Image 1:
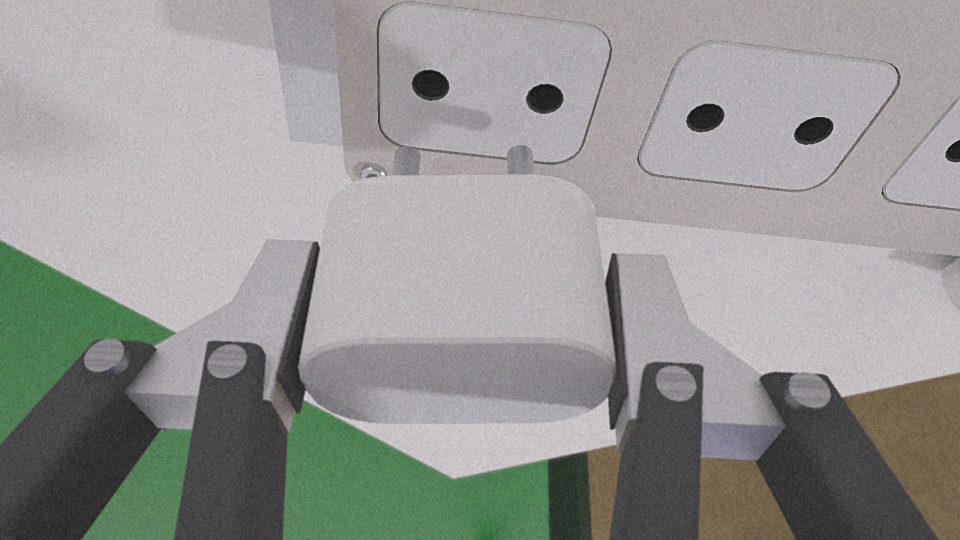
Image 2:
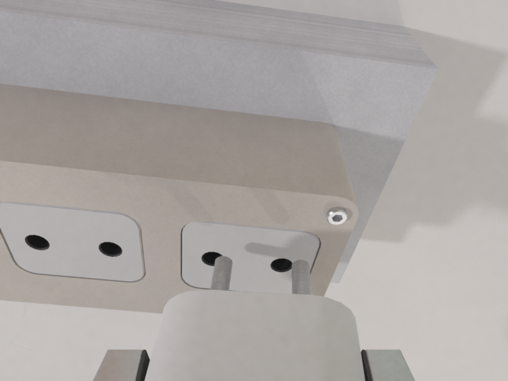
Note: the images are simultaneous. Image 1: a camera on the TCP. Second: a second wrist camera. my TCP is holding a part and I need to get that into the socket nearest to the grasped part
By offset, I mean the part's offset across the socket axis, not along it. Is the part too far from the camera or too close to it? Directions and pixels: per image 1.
Too far from the camera, by 8 mm.
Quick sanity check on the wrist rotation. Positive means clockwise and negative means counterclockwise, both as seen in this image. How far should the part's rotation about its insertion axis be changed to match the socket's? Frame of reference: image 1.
7.1°
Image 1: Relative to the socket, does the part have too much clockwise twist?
No.
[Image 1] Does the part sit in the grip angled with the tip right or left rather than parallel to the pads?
left
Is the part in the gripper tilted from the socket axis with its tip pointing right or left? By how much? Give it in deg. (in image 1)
left, 2.4 deg
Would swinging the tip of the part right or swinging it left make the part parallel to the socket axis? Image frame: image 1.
right
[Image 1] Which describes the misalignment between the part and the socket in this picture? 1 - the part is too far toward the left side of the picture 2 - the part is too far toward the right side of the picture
1
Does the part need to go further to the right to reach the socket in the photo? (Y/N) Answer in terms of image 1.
Y
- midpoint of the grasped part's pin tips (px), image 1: (463, 152)
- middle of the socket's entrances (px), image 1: (488, 92)
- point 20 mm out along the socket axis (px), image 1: (483, 179)
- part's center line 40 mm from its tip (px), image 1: (458, 361)
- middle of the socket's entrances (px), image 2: (247, 262)
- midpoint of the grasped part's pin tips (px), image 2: (262, 262)
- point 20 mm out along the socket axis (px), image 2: (244, 330)
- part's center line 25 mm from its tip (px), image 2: (256, 361)
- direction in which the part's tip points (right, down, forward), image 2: [0.06, -0.65, 0.75]
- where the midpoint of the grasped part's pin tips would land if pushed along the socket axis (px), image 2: (262, 243)
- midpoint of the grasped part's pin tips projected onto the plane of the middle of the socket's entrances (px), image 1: (465, 128)
